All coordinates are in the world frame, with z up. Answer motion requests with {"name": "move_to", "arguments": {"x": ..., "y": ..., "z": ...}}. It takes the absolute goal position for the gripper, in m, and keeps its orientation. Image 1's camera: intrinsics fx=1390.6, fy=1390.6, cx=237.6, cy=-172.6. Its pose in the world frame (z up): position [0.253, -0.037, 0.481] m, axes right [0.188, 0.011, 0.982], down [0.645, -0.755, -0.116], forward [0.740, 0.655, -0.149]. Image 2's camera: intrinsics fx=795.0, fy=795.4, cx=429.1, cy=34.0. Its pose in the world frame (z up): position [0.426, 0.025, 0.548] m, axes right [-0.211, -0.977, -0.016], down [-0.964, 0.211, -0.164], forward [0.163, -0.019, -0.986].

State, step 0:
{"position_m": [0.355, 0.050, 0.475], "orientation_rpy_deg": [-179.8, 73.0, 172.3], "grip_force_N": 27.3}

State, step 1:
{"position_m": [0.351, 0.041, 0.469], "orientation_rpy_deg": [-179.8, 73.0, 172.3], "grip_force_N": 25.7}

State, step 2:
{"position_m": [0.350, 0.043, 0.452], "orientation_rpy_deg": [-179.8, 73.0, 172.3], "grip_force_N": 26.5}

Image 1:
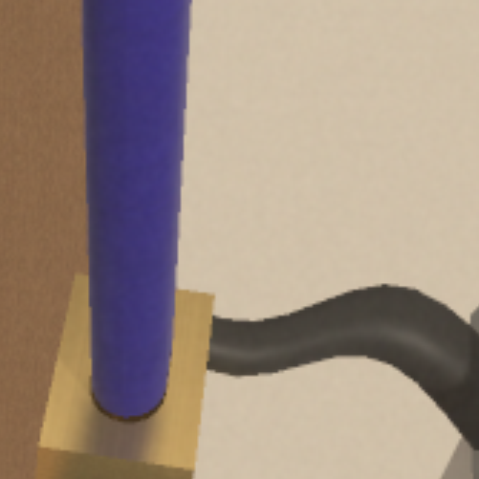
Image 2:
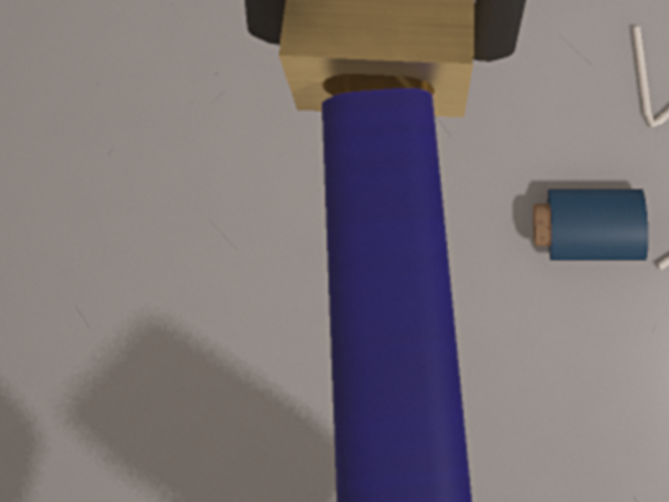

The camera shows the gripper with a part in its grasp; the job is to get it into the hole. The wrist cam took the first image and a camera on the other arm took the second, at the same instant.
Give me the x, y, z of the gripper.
[0.350, 0.043, 0.452]
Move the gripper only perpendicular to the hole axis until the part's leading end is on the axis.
{"name": "move_to", "arguments": {"x": 0.350, "y": 0.043, "z": 0.452}}
